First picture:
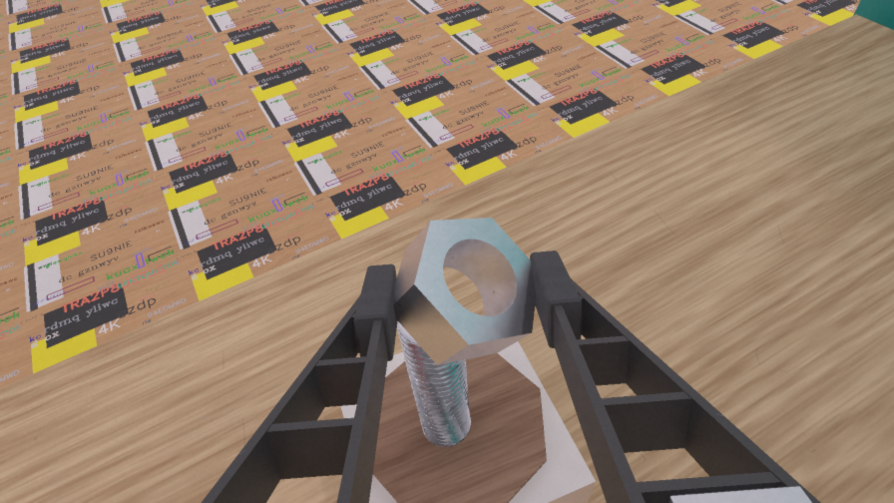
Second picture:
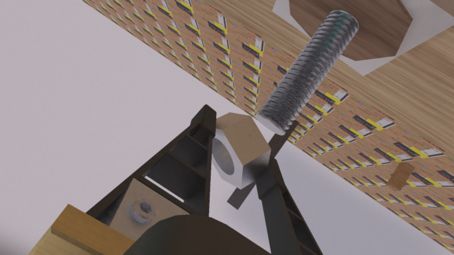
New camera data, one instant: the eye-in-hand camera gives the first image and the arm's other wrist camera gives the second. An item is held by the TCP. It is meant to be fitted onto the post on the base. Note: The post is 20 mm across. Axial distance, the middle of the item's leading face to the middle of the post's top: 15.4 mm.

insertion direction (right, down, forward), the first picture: [0.06, 0.65, 0.76]
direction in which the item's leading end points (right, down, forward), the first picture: [-0.44, 0.43, 0.79]
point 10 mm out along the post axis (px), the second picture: [258, 140]
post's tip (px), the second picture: [269, 125]
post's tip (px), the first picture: [428, 315]
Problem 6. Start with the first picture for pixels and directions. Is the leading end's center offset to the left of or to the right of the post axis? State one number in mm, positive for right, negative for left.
7
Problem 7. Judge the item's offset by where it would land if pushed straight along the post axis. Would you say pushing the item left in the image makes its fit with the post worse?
No
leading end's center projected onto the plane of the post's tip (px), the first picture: [453, 333]
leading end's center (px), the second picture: [248, 142]
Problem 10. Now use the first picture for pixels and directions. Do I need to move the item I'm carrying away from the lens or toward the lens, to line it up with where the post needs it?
I need to move it away from the lens.
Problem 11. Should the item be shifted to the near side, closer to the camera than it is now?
No
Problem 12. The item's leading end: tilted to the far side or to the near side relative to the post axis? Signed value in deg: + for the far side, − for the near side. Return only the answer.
16
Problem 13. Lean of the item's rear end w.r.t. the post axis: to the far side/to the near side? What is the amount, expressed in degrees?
near side, 16°
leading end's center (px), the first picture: [450, 301]
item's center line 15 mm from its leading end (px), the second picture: [224, 154]
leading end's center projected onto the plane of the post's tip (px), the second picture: [265, 118]
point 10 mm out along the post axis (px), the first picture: [425, 295]
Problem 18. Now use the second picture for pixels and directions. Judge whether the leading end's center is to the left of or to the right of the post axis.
left
